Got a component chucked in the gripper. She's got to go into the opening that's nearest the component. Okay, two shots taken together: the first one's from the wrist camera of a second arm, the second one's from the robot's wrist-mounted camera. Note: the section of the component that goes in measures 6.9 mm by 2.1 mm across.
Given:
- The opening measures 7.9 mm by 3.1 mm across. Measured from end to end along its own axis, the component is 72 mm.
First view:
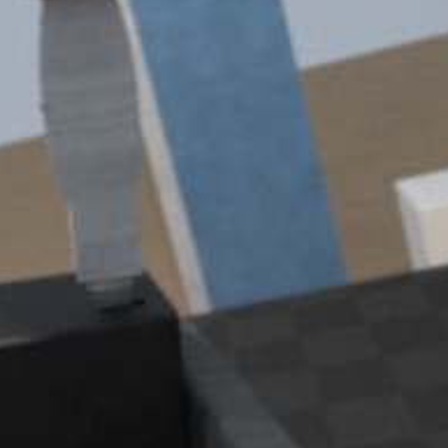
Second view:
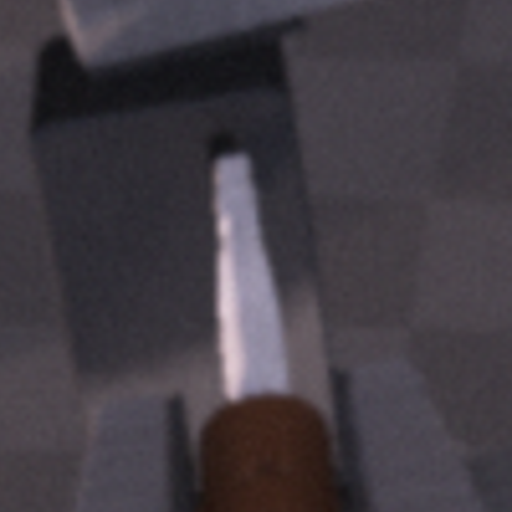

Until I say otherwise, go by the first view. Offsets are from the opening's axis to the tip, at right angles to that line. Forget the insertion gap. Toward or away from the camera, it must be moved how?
Away from the camera
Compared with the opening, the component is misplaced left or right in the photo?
Left
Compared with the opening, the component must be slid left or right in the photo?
Right
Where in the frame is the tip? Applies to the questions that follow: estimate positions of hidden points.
[113, 304]
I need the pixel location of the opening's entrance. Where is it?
[123, 304]
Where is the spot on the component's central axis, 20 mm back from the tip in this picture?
[99, 185]
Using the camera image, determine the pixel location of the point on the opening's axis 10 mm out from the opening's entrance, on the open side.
[116, 245]
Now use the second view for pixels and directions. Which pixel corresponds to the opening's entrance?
[226, 166]
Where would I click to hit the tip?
[234, 182]
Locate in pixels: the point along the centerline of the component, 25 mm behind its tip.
[248, 300]
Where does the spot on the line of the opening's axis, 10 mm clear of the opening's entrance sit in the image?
[230, 209]
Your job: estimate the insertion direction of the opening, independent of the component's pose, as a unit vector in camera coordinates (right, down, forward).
[-0.11, -0.31, 0.94]
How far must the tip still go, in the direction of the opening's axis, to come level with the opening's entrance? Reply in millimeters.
0.4 mm
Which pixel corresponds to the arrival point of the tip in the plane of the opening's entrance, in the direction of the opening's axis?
[234, 180]
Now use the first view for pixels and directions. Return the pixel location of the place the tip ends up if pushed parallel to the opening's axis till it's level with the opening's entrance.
[113, 306]
